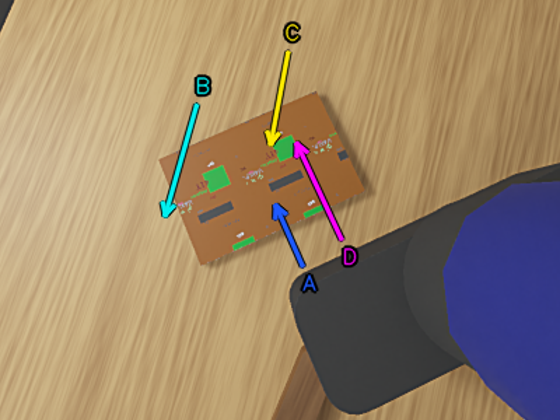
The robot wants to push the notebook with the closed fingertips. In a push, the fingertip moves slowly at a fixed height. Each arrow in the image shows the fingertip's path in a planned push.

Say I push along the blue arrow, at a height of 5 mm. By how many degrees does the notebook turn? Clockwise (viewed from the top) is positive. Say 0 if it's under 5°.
0
